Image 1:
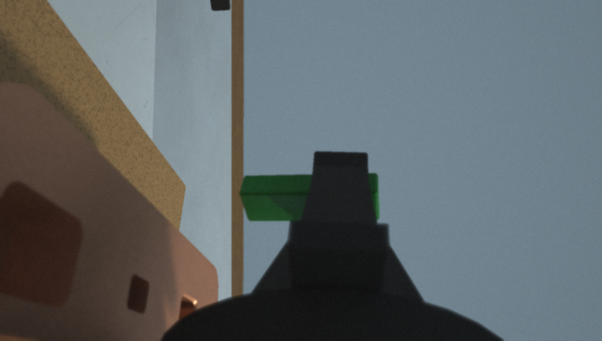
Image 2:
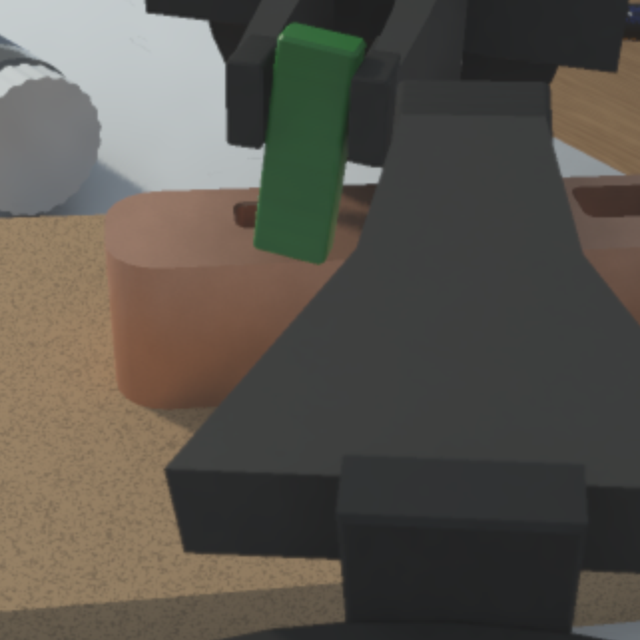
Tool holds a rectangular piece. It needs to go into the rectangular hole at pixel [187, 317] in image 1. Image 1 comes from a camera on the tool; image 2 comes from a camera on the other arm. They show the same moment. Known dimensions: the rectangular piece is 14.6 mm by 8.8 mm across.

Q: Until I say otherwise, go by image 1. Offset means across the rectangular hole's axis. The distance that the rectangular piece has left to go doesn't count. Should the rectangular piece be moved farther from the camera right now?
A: No
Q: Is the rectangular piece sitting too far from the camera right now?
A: Yes
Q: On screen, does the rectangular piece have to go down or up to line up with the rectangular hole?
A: Down
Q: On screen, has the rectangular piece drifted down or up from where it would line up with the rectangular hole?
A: Up
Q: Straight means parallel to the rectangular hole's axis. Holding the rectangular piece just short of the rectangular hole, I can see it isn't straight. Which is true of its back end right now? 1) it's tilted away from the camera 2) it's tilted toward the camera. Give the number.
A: 2
